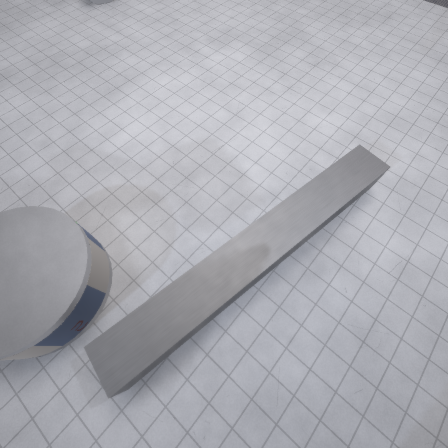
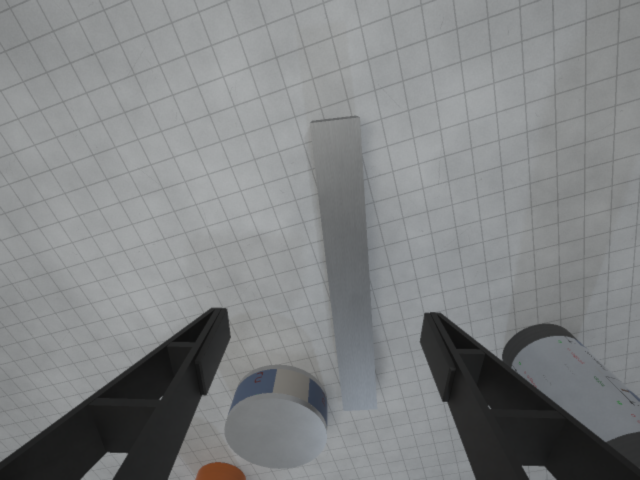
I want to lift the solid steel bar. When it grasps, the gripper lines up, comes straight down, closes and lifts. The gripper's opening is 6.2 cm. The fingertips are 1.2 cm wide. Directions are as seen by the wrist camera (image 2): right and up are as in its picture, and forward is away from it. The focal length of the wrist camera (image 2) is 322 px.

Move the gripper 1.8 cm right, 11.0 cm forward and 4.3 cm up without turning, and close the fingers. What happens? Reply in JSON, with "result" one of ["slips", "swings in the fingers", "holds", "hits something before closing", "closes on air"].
{"result": "swings in the fingers"}
